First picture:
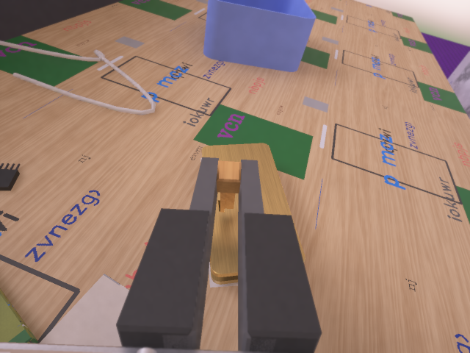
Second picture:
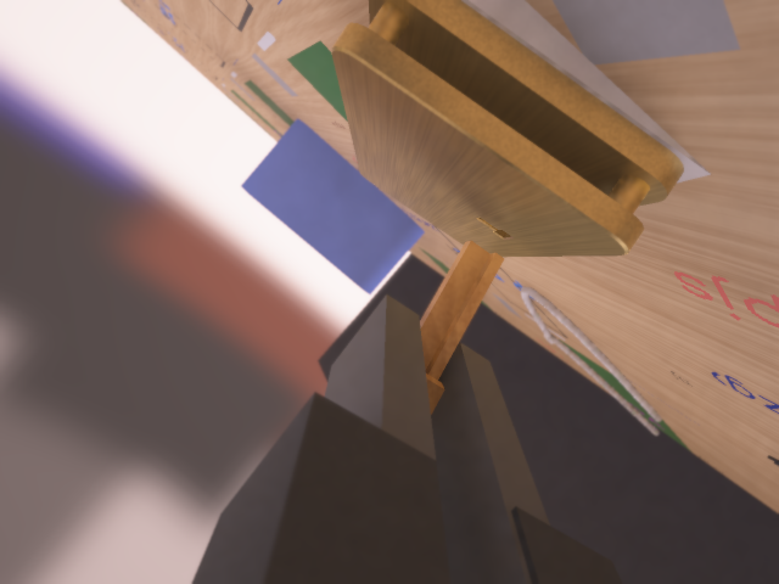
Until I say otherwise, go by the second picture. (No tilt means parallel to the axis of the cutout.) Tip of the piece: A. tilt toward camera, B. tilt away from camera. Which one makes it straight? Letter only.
A
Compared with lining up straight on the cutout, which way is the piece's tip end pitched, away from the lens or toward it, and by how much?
Away from the lens, 13°
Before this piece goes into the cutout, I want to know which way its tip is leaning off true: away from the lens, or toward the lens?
Away from the lens
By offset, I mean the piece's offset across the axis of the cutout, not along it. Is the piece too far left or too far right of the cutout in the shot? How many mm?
Right, 0.8 mm
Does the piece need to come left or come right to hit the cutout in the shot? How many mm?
Left, 0.8 mm
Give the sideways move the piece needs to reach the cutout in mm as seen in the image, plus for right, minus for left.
-0.8 mm
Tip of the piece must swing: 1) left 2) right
2
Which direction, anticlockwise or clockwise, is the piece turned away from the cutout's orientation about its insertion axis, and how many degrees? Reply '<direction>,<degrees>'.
clockwise,9
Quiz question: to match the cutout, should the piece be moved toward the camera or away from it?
Away from it
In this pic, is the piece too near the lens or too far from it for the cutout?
Too near
